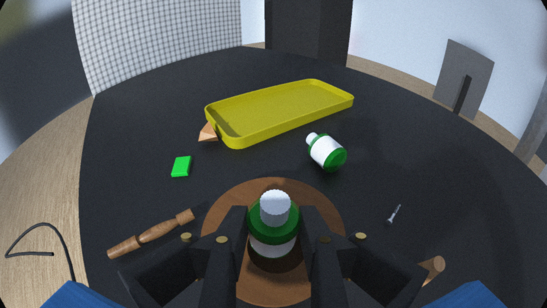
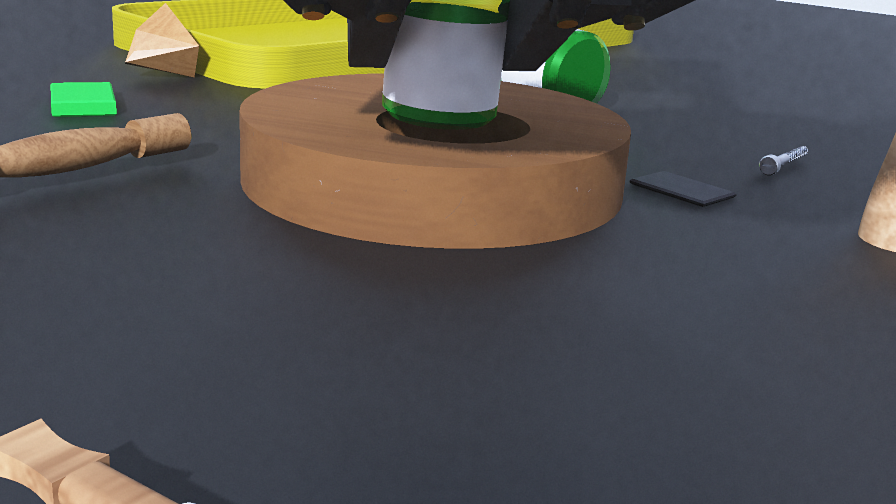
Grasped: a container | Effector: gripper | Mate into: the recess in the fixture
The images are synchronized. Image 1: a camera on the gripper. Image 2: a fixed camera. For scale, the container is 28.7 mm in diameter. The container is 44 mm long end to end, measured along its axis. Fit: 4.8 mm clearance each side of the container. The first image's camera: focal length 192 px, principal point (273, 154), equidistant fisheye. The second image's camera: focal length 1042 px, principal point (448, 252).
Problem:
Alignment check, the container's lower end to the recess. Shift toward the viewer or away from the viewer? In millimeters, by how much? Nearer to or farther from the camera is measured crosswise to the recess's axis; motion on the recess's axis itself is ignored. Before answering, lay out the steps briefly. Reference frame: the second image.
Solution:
The second image: bottom at (438, 116), recess at (453, 123)
The first image: bottom at (272, 239), recess at (277, 245)
Let g be the gap along the axis, d the offset away from the second image's camera, and s the offset to the right in the second image
s ≈ -3.7 mm
In the second image it looks 1.5 mm out along the axis: 0.97 g + 0.24 d = 1.5
In the first image it looks 4.0 mm out along the axis: 0.38 g + 0.92 d - 0.13 s = 4.0
Solving: g = 0.7 mm, d = 3.5 mm
Final answer: Toward, 3.5 mm
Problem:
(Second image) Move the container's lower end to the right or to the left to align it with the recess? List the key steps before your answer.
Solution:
Bottom at (438, 116), recess at (453, 123)
Gap along the axis ≈ 0.7 mm
Pushed straight in, it lands at (438, 118)
Its miss has a component of 15.0 px to the left
Scale that way ≈ 4.01 px/mm
Offset = 15.0 / 4.01 = 3.7 mm
Final answer: Right
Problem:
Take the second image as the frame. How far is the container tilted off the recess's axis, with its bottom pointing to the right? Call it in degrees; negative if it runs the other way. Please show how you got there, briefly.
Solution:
Bottom at (438, 116)
20 mm back along its center line: (446, 36)
If it were straight, that would be at (443, 35)
The difference has a component of 3.2 px to the right
At about 4.11 px/mm, that's 3.2 / 4.11 = 0.8 mm
Its tail end leans asin(0.8 / 20) = 2° that way, so its bottom points to the left
Final answer: -2
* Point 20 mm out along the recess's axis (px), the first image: (277, 232)
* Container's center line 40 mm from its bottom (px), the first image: (275, 206)
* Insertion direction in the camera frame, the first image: [0.00, 0.76, 0.65]
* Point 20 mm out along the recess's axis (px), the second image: (458, 41)
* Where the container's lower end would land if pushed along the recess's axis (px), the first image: (272, 239)
